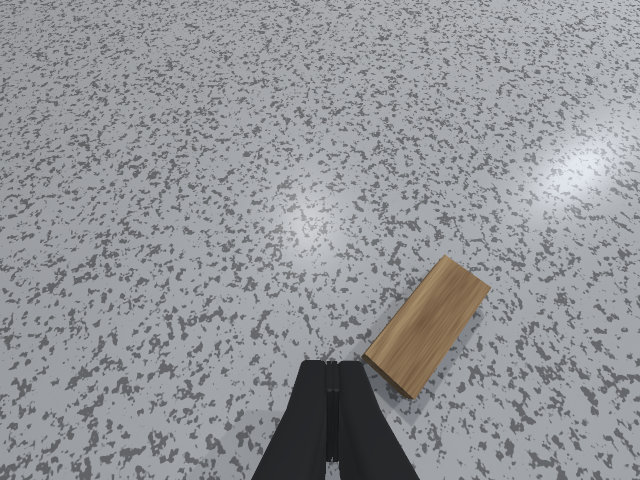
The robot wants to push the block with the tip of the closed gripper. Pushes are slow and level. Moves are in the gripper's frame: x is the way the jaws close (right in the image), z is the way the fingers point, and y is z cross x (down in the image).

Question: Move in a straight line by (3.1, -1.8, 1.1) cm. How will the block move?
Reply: It slides along with almost no turn.

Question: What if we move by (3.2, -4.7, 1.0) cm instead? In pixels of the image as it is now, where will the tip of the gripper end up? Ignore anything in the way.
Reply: (414, 263)

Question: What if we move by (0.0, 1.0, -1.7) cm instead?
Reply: (332, 452)

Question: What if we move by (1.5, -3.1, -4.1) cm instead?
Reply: (401, 370)
